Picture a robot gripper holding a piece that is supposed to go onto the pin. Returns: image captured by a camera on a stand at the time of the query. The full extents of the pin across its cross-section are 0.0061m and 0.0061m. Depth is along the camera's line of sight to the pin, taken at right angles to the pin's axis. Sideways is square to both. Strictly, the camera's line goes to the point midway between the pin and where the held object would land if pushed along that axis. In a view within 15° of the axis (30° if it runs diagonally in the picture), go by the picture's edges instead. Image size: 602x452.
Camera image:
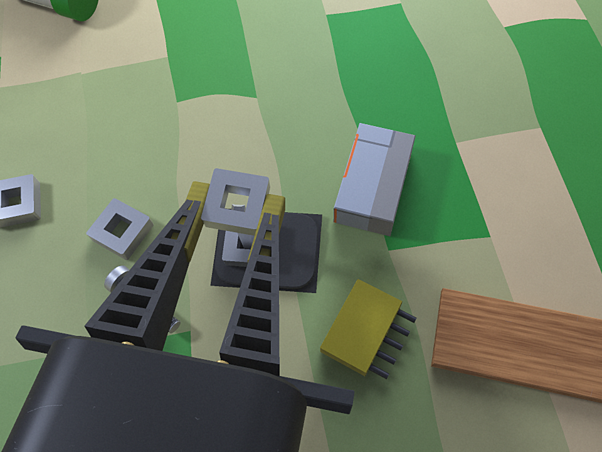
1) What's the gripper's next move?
Twist the piece 6.2 degrees anticlockwise, as seen from its back end. Then guide it straight on.
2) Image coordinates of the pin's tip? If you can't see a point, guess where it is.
(237, 209)
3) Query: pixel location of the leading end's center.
(237, 206)
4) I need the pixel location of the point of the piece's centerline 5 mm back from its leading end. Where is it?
(236, 201)
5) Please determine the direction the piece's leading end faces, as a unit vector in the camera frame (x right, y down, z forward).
[0.02, 0.35, 0.94]
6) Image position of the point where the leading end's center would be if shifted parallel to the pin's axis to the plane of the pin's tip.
(238, 209)
